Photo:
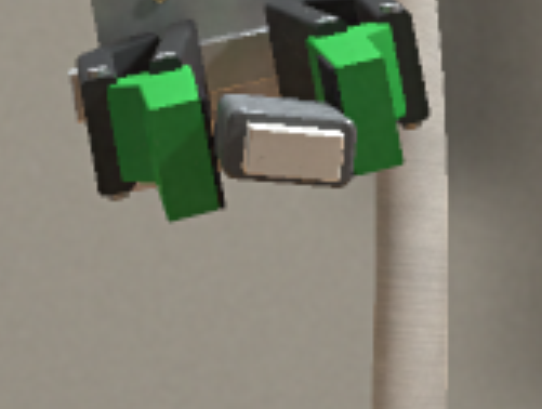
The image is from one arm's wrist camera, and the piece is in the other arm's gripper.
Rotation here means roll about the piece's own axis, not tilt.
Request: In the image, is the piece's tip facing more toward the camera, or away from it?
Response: toward
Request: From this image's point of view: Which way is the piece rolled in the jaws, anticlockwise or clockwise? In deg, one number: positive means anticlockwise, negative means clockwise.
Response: -18
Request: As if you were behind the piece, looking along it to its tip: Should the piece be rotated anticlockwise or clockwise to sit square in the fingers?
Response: clockwise
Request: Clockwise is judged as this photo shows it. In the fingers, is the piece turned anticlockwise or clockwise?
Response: clockwise
